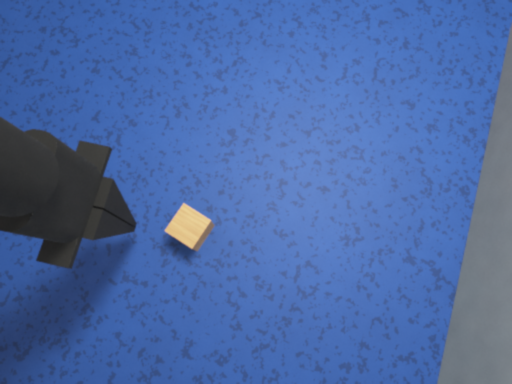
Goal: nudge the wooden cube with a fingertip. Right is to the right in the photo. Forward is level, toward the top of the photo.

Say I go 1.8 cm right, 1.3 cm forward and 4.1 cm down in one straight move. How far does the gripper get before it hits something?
About 4.0 cm
